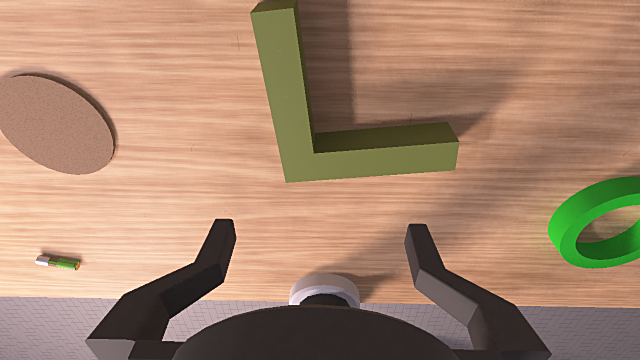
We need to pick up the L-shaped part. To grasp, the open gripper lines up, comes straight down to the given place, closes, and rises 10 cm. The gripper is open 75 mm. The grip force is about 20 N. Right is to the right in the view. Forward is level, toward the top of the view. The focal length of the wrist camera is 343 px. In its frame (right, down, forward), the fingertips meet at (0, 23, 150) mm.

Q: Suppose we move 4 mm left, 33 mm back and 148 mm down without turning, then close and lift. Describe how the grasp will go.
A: A finger hits the L-shaped part on the way in.

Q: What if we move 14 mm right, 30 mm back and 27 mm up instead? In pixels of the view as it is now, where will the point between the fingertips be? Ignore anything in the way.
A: (352, 328)

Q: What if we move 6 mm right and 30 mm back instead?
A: (333, 275)

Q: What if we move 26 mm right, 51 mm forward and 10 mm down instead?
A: (390, 115)

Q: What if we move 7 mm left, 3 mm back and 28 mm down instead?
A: (308, 196)
